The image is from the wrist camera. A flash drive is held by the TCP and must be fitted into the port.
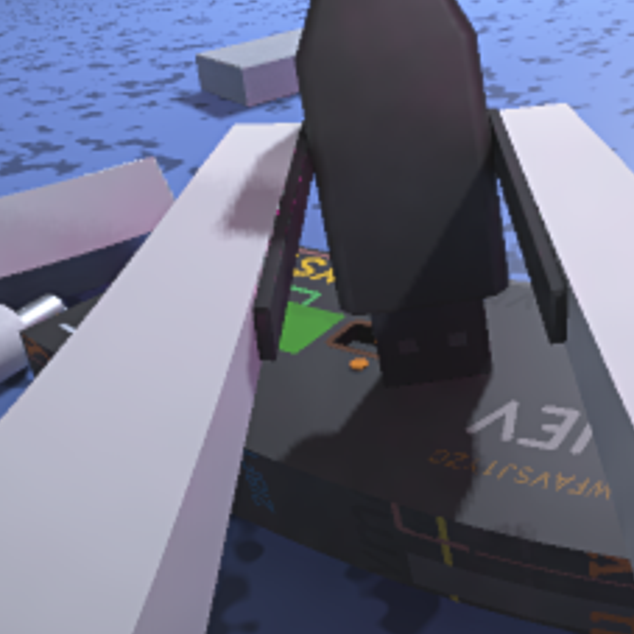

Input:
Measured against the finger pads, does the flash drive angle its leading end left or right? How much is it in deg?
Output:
right, 5.2 degrees
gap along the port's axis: 0 mm
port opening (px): x=385, y=342
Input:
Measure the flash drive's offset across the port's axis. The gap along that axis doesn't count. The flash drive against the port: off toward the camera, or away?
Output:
toward the camera
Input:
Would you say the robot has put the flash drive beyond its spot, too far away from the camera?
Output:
No
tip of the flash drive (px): x=437, y=371
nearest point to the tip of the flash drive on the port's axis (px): x=385, y=341
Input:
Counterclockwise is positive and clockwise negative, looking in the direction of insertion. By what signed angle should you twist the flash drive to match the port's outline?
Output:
-33.8°
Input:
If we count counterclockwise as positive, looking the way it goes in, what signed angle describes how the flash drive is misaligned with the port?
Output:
33.8°
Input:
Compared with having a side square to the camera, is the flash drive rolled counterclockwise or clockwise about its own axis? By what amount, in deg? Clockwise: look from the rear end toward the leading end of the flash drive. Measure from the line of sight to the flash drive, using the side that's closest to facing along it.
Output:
clockwise, 2.0 degrees
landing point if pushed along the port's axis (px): x=437, y=372
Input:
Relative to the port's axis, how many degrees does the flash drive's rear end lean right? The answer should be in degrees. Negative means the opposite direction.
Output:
0.0
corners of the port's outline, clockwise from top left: x=330, y=342, x=355, y=322, x=442, y=341, x=419, y=364
